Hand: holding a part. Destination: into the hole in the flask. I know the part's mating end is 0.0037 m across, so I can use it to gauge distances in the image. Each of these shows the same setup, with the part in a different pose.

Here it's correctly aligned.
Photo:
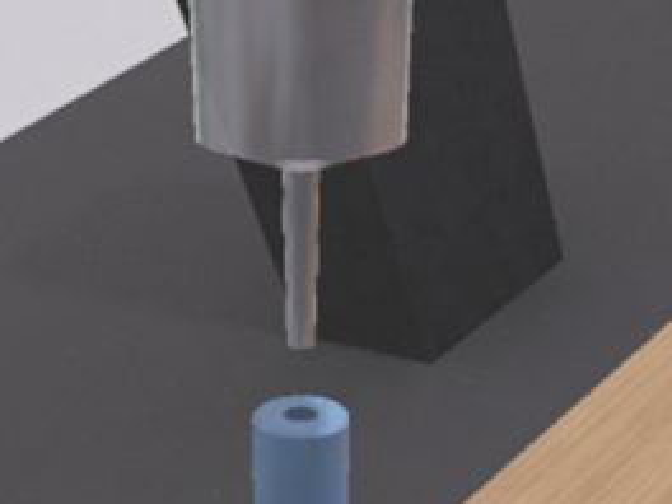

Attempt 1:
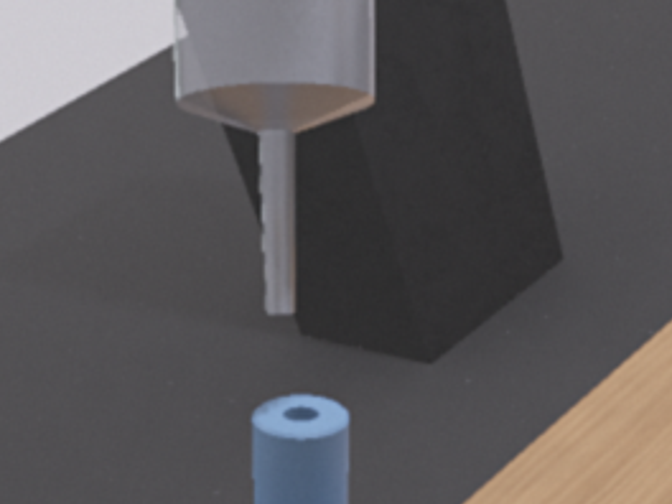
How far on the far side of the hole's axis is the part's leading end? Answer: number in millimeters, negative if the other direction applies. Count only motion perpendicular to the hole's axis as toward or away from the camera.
1
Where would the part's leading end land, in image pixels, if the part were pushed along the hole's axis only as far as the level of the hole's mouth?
(281, 408)
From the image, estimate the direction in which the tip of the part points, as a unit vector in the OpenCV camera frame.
[0.02, 0.99, 0.17]

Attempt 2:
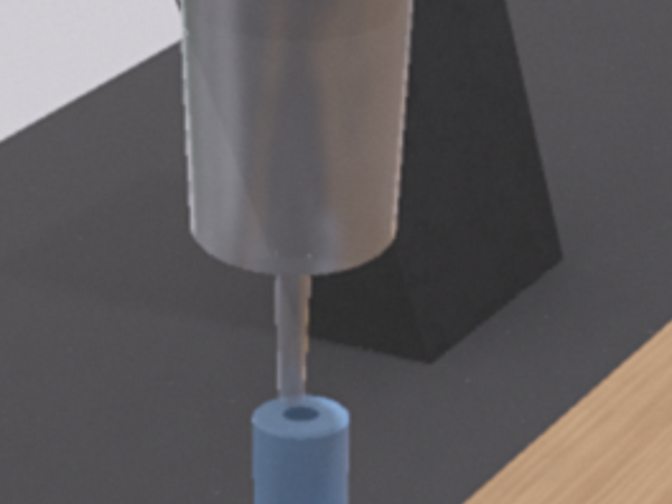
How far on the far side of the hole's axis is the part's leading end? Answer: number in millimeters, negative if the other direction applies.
3
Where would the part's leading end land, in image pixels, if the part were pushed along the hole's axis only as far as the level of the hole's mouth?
(291, 401)
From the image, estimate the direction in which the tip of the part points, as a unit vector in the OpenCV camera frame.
[-0.02, 0.74, 0.67]

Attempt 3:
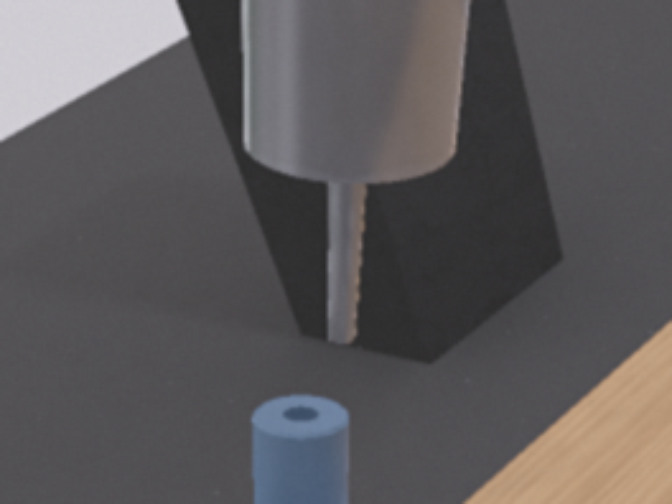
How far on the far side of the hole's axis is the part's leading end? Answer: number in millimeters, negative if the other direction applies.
3
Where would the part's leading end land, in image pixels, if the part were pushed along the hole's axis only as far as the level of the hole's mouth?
(339, 403)
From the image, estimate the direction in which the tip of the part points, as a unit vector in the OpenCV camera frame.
[-0.02, 0.78, 0.62]

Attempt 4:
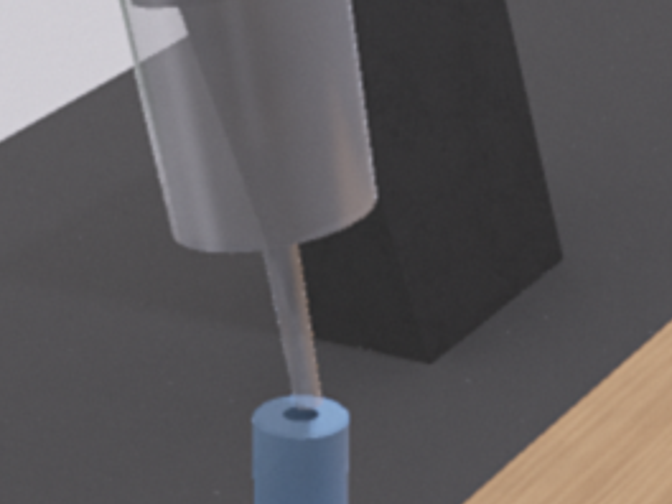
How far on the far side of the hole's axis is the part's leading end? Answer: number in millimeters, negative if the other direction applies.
-1
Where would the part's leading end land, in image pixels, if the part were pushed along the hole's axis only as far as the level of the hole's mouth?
(308, 416)
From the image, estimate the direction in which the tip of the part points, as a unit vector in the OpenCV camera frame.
[0.16, 0.82, 0.54]

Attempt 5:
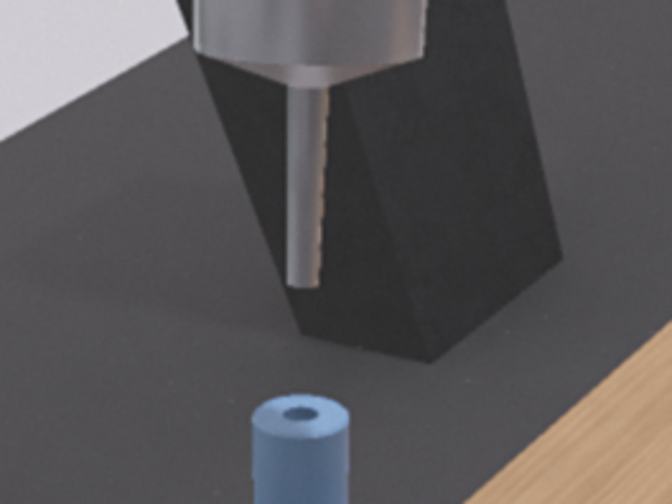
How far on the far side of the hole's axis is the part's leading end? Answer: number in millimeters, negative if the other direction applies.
-6
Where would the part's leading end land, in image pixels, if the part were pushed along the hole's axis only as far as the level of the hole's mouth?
(303, 437)
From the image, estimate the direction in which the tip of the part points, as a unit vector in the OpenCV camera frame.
[-0.02, 0.88, 0.48]

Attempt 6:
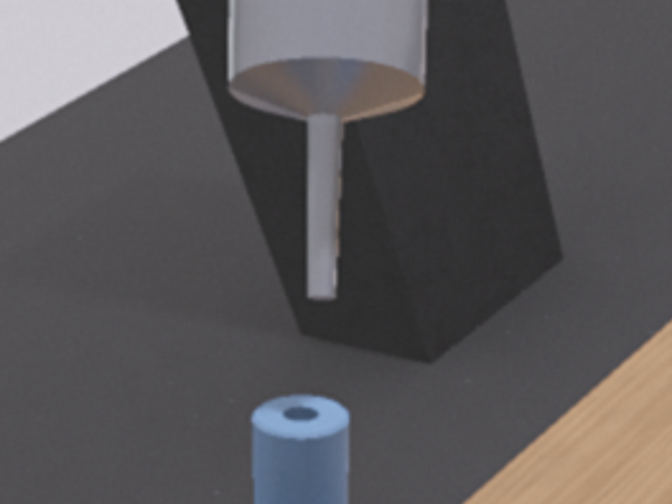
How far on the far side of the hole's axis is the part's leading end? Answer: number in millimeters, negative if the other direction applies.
2
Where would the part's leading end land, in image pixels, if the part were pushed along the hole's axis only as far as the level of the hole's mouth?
(320, 407)
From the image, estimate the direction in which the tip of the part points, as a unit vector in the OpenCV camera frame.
[-0.02, 1.00, 0.06]

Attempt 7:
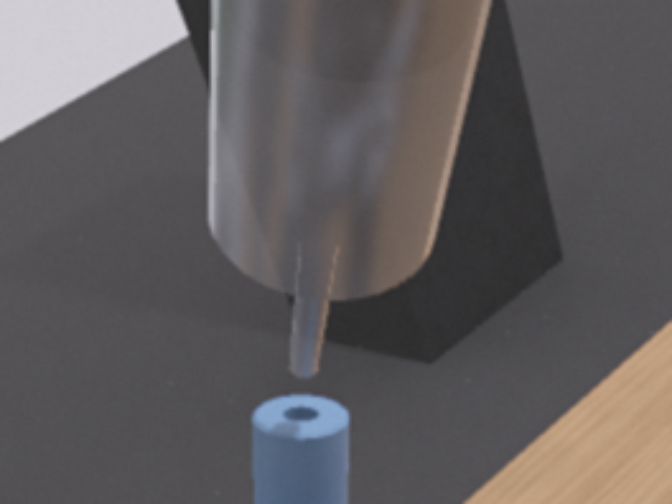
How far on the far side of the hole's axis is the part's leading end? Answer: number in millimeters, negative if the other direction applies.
-3
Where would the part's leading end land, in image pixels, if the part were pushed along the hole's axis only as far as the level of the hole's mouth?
(303, 425)
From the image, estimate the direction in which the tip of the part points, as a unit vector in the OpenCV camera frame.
[-0.08, 0.52, 0.85]
